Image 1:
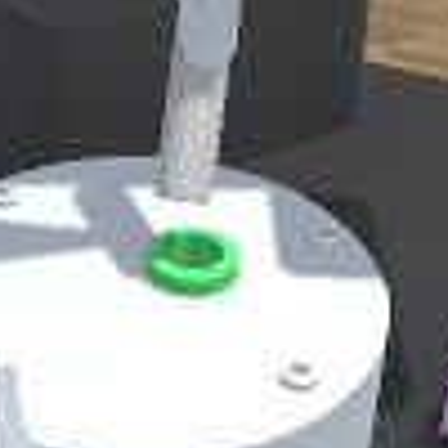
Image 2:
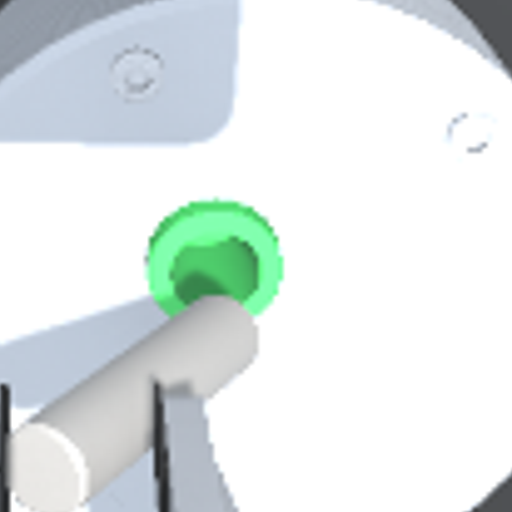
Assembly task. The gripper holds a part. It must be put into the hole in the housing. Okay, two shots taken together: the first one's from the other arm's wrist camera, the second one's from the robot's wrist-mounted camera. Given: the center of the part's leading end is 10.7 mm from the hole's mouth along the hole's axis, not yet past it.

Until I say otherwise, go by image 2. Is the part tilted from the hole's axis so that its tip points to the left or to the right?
right

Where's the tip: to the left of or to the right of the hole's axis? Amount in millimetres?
left, 0.5 mm

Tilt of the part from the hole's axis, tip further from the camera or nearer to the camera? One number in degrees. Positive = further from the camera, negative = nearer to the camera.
15

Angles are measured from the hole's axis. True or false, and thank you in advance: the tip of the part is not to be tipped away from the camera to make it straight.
True

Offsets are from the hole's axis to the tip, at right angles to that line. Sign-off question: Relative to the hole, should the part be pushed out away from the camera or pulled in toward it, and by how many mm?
In toward the camera, 2.4 mm

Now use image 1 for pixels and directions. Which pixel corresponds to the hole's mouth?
(193, 251)

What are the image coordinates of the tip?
(182, 200)

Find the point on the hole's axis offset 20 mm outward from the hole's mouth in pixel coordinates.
(197, 156)

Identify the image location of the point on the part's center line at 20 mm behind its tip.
(197, 89)

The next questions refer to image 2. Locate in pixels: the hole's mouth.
(215, 273)

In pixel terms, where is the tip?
(223, 333)

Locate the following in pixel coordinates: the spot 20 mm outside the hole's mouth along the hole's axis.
(231, 356)

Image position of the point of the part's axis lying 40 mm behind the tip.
(50, 465)

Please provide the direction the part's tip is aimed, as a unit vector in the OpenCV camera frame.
[0.52, -0.26, 0.81]

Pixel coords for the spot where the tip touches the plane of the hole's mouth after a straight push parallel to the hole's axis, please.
(215, 290)

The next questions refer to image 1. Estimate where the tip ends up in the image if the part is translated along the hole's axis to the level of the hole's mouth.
(179, 250)
